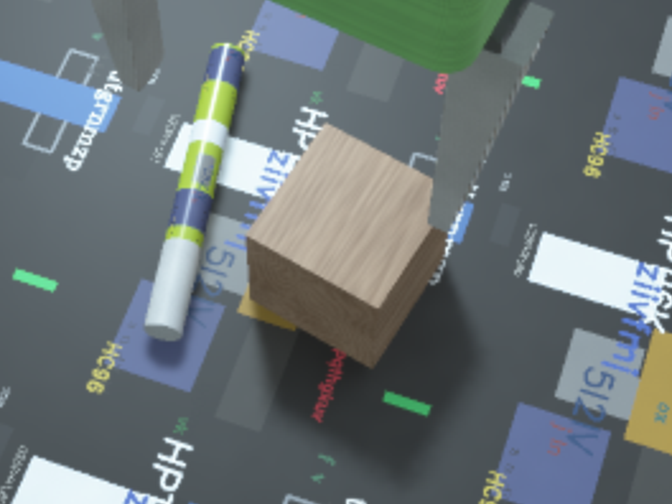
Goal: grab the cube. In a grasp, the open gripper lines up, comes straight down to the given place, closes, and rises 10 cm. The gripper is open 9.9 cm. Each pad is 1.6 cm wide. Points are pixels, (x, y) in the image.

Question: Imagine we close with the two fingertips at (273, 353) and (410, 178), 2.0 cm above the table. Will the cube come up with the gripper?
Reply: Yes
